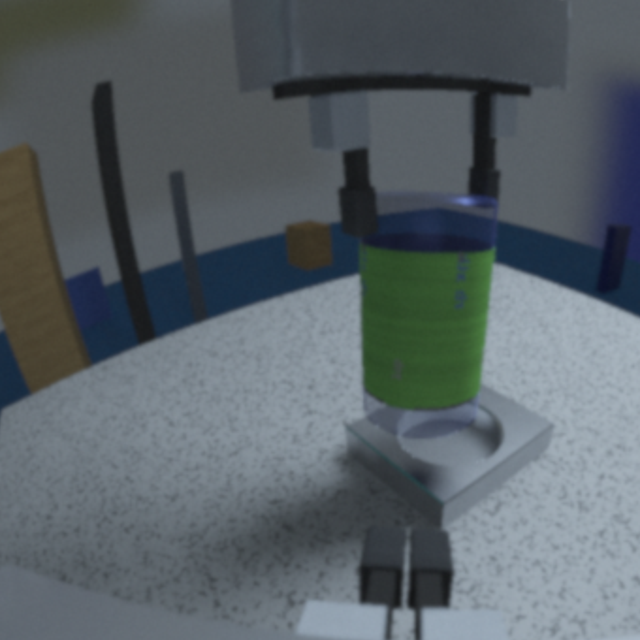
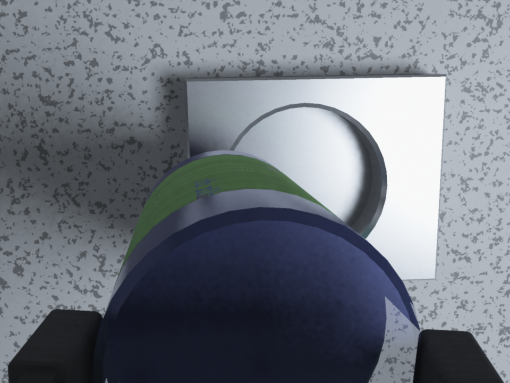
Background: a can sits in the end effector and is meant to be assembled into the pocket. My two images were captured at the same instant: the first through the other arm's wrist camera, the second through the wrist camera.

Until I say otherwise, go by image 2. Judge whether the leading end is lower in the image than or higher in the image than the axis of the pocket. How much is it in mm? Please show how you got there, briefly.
Leading end at (224, 232), pocket at (304, 187)
Gap along the axis ≈ 36.5 mm
Pushed straight in, it lands at (223, 209)
Its miss has a component of 20.2 px toward the bottom of the picture
Scale that way ≈ 2.24 px/mm
Offset = 20.2 / 2.24 = 9.0 mm
Answer: Lower, 9.0 mm

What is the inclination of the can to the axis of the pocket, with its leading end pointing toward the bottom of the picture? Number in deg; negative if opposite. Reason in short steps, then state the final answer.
Leading end at (224, 232)
50 mm back along its center line: (235, 272)
If it were straight, that would be at (224, 281)
The difference has a component of 8.6 px toward the top of the picture
At about 3.26 px/mm, that's 8.6 / 3.26 = 2.6 mm
Its rear end leans asin(2.6 / 50) = 3° that way, so its leading end points toward the bottom of the picture
Answer: 3

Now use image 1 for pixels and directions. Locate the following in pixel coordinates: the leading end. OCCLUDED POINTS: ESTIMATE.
(420, 408)

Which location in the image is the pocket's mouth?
(449, 428)

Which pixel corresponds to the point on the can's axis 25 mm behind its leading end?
(422, 367)

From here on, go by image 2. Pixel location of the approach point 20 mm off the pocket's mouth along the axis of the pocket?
(311, 198)

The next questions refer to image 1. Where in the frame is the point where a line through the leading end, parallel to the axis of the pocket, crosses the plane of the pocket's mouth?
(418, 458)
